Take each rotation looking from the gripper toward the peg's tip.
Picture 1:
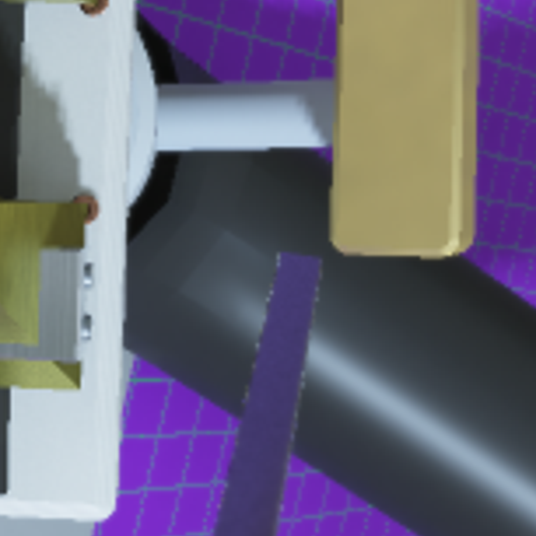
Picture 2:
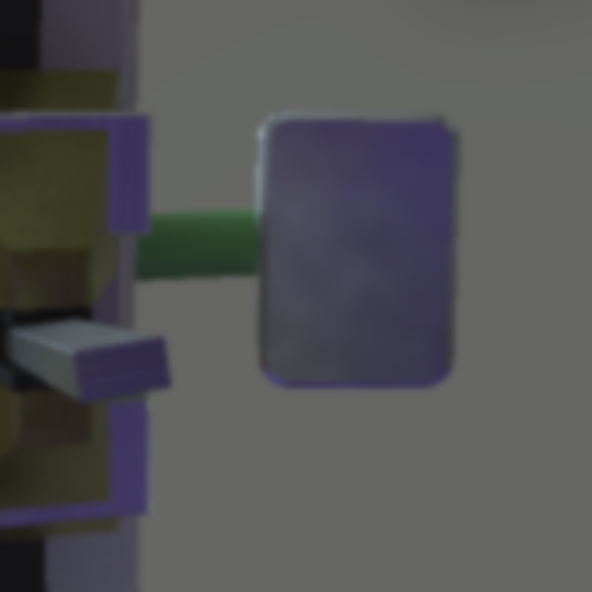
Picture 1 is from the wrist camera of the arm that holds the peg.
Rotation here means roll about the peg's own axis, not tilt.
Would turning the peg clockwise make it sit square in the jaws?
no
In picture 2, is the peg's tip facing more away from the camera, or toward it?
toward
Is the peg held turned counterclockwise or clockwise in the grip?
clockwise
